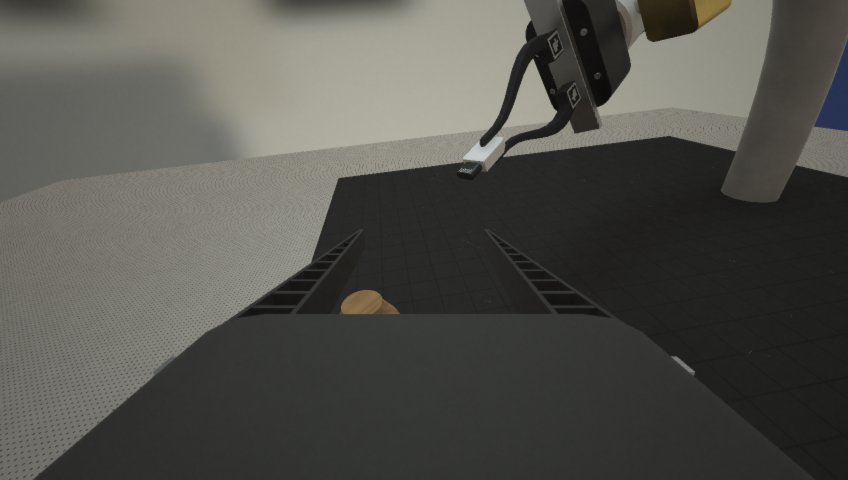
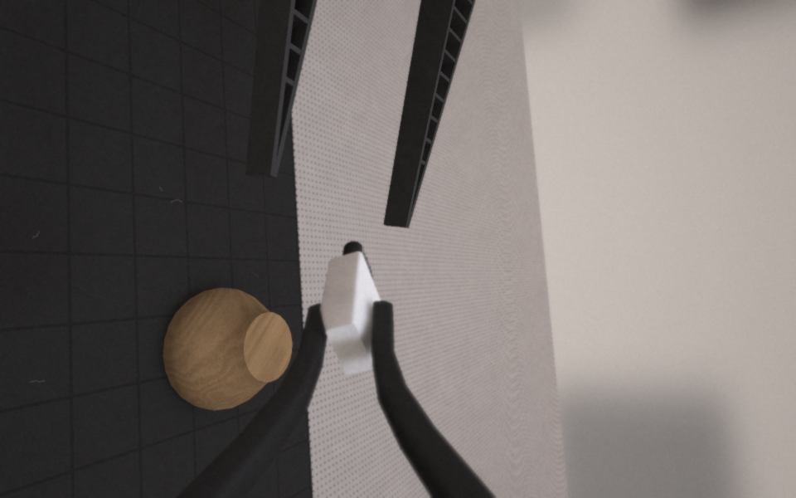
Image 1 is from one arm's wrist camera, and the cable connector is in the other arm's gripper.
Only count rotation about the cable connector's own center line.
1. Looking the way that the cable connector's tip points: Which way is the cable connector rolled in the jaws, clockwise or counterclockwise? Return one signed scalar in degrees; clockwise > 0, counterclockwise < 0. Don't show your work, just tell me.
-15
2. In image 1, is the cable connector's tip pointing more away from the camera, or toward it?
Toward
